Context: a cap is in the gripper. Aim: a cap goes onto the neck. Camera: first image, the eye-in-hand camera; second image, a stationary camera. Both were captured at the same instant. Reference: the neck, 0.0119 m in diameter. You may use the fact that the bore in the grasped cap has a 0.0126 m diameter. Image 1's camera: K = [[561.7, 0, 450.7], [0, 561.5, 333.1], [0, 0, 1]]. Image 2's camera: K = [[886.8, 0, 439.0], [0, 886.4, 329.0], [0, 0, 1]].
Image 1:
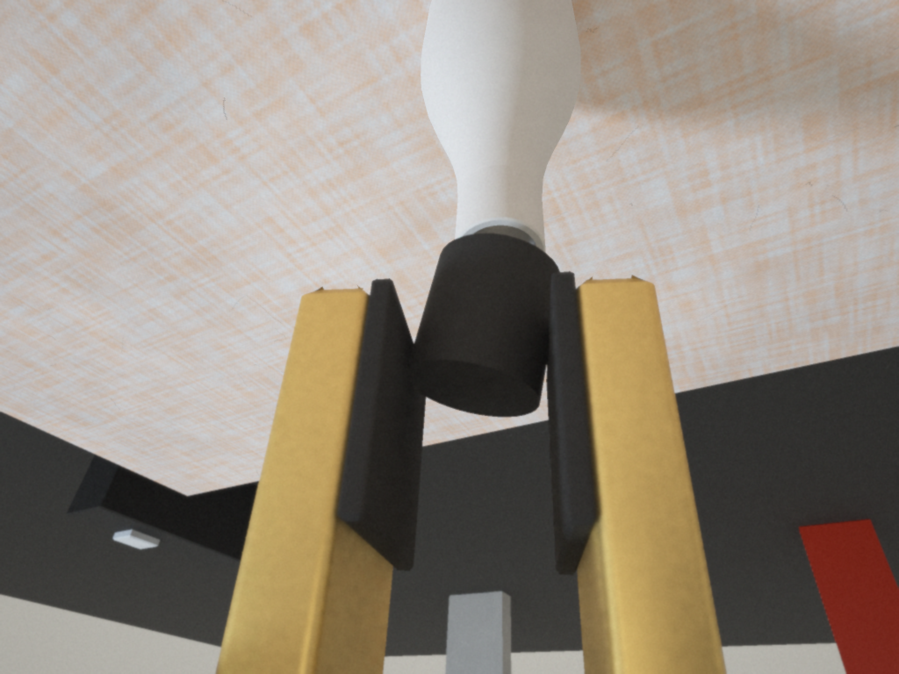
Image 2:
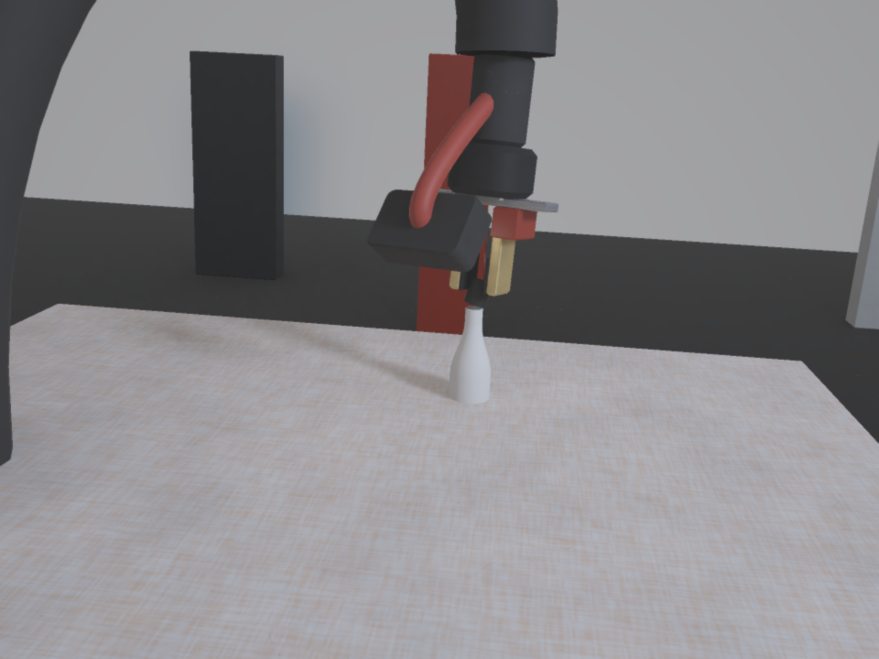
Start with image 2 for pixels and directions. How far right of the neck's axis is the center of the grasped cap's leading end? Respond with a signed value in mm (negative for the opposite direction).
0.0
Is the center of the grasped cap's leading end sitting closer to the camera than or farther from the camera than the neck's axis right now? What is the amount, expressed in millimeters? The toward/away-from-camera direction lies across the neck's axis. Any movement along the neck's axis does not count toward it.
0.0 mm
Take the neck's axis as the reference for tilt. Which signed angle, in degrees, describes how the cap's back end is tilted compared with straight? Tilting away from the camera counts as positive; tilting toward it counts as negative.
+4°
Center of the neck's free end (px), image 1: [499, 253]
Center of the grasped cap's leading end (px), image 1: [499, 270]
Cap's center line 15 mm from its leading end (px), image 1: [474, 377]
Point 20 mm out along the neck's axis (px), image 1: [499, 382]
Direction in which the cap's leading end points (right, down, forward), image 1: [0.23, -0.87, 0.44]
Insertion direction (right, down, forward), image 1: [0.05, -0.79, 0.61]
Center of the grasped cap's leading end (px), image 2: [474, 303]
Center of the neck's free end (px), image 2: [474, 308]
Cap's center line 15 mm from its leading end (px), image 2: [481, 283]
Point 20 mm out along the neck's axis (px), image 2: [476, 280]
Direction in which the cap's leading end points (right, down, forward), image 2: [-0.30, 0.93, 0.21]
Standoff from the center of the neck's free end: 3.0 mm
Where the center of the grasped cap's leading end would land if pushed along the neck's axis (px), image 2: [474, 308]
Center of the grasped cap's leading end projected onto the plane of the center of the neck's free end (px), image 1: [499, 253]
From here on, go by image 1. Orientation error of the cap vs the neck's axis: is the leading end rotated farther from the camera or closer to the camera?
Closer
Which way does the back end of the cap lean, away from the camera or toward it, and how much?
Away from the camera, 10 degrees.
